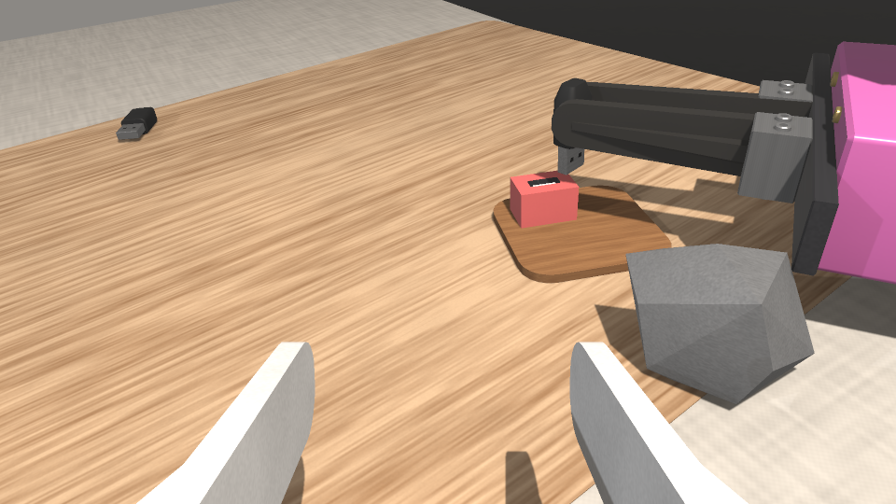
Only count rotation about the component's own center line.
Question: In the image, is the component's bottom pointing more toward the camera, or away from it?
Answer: Away

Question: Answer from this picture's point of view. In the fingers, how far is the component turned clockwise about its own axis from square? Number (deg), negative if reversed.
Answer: +20

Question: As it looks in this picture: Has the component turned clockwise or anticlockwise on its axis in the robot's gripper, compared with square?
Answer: Clockwise

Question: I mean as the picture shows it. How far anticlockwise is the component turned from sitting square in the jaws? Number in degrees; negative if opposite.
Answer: -20

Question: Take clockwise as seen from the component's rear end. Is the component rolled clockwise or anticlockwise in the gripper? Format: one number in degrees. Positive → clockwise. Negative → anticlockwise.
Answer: +20
